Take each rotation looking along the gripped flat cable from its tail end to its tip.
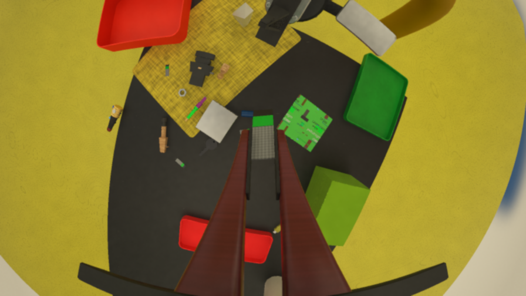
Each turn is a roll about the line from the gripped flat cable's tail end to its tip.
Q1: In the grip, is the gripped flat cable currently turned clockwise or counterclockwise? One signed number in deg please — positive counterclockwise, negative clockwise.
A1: 7
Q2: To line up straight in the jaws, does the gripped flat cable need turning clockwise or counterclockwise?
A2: Clockwise
